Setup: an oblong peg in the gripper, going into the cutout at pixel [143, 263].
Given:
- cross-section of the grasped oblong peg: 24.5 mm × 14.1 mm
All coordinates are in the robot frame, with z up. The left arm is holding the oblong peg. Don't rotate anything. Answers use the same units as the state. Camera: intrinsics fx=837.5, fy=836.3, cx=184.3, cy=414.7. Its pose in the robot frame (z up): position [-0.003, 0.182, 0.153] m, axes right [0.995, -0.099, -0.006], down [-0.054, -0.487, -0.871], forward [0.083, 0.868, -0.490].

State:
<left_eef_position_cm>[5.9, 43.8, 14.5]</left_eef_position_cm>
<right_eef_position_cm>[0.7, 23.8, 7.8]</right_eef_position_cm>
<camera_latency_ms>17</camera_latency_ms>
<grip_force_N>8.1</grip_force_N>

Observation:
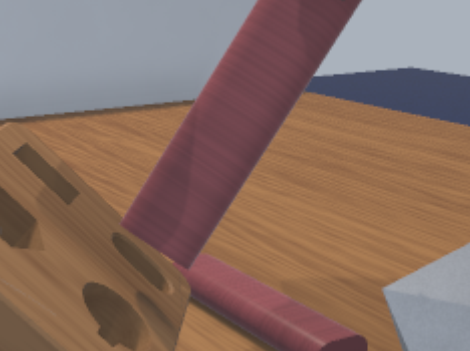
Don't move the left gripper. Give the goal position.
[5.9, 43.8, 14.5]
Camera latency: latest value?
17 ms
